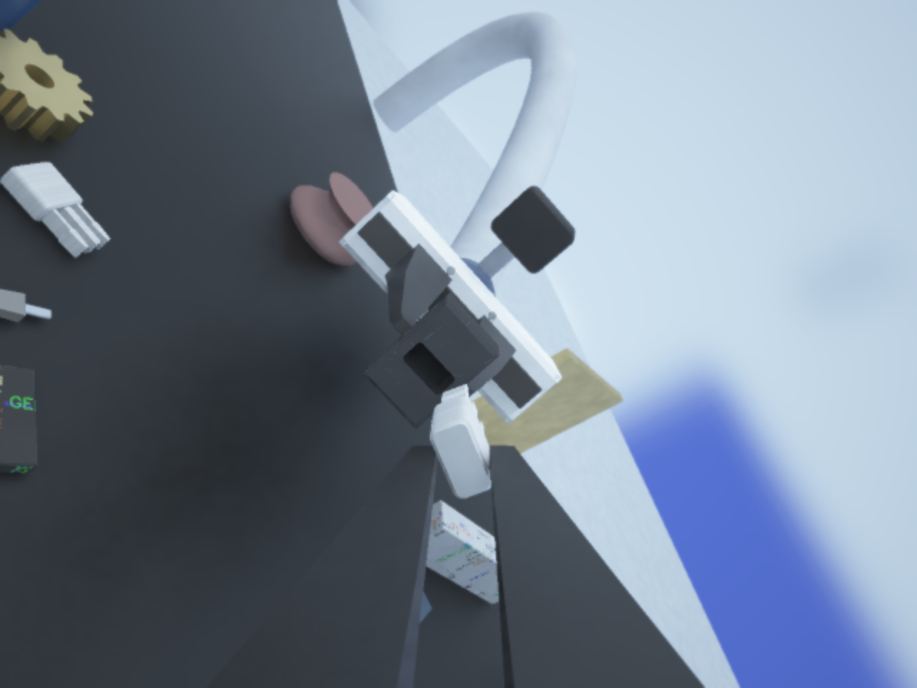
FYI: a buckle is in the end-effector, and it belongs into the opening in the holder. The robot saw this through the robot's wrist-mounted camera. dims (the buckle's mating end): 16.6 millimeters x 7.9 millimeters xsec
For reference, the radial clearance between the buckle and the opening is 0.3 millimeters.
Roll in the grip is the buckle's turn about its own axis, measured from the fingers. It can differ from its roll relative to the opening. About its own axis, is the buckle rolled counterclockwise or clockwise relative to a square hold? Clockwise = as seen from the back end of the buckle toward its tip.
Counterclockwise
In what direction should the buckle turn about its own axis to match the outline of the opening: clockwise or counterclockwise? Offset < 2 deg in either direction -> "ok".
Counterclockwise
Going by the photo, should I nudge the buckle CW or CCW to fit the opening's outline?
Nudge it 21° CCW.
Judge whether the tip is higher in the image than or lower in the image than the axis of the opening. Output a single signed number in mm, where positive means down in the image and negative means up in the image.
12
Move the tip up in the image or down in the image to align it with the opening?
Up
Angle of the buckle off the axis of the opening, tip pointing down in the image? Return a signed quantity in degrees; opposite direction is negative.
-2
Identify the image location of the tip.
[463, 409]
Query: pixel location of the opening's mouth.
[428, 368]
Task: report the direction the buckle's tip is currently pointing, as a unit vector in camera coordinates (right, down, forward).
[0.00, -0.20, 0.98]
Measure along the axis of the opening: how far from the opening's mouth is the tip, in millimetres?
Hard to tell when looking along the axis: probably 0 to 13 mm. A look from the side would help.
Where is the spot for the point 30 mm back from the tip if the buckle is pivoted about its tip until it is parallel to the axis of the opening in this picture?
[459, 442]
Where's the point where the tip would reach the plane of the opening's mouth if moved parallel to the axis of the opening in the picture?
[463, 404]
